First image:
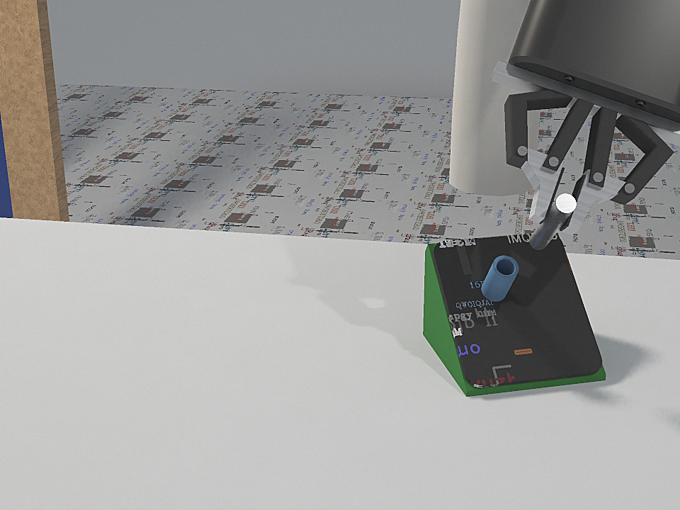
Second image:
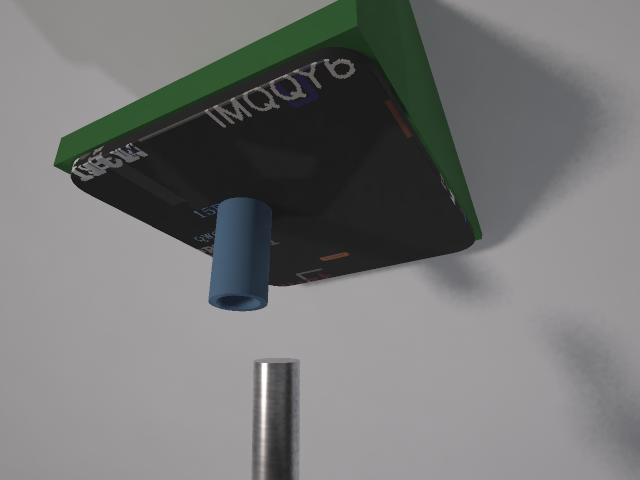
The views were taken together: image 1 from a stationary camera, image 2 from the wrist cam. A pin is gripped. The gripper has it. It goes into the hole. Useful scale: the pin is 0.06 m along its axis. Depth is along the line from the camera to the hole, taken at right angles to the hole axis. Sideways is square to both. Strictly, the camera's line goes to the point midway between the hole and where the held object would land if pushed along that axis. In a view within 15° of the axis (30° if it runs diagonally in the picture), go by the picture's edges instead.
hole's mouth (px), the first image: (505, 266)
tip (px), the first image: (538, 241)
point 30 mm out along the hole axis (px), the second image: (227, 444)

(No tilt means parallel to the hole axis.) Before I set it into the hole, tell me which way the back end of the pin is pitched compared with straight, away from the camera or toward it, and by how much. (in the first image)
Toward the camera by 17.1°

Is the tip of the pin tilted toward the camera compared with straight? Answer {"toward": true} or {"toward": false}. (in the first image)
{"toward": false}
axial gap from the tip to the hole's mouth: 15 mm
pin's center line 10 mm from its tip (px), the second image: (276, 413)
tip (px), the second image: (276, 360)
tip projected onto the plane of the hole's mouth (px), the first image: (529, 257)
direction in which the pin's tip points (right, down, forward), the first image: [-0.03, 0.27, 0.96]
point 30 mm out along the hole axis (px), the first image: (522, 234)

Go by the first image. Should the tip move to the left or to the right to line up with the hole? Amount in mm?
9 mm left

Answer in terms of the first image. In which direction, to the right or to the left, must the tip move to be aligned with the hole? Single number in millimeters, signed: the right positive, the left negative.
-9
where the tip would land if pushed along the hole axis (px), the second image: (279, 286)

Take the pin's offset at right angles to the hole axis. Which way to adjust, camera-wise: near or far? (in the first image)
Near.

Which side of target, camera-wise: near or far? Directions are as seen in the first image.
Far.
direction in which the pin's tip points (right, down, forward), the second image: [0.00, -0.99, 0.14]
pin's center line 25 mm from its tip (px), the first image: (549, 226)
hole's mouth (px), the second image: (238, 302)

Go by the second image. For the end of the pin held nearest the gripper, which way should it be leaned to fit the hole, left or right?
left

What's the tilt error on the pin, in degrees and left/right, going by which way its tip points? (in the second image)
2.3° left
